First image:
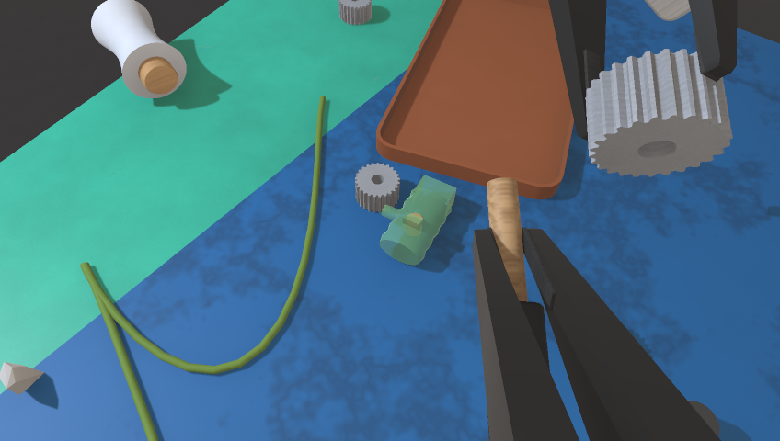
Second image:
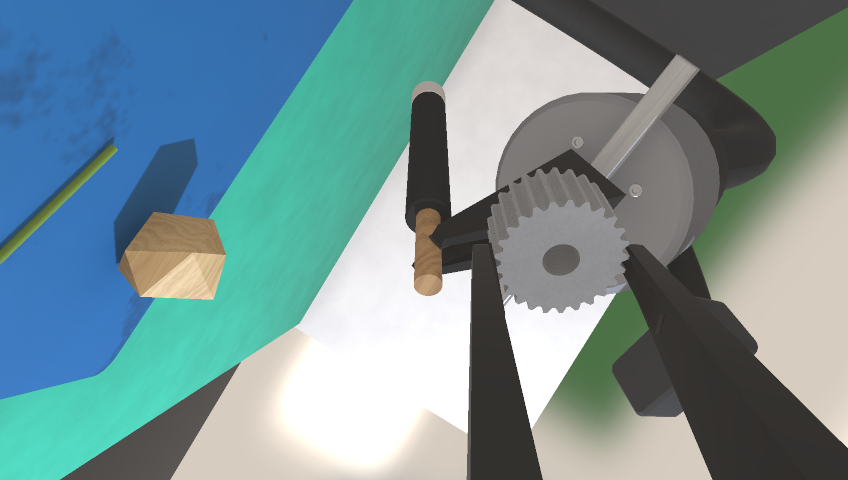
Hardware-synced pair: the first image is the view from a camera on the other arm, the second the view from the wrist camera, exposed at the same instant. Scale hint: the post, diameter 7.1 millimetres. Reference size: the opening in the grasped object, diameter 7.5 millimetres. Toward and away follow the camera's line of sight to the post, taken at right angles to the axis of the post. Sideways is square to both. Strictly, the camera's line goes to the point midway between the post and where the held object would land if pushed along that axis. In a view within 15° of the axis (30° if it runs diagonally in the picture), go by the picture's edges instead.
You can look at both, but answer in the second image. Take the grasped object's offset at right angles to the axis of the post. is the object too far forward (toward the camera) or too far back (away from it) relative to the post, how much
too far forward, 15.5 mm
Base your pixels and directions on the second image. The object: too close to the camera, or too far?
Too close
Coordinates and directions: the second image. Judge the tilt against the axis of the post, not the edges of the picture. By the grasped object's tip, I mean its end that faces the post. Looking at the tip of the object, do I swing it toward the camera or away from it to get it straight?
Toward
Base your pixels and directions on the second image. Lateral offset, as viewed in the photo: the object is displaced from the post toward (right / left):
Right
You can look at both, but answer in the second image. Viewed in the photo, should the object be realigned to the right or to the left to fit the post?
Left
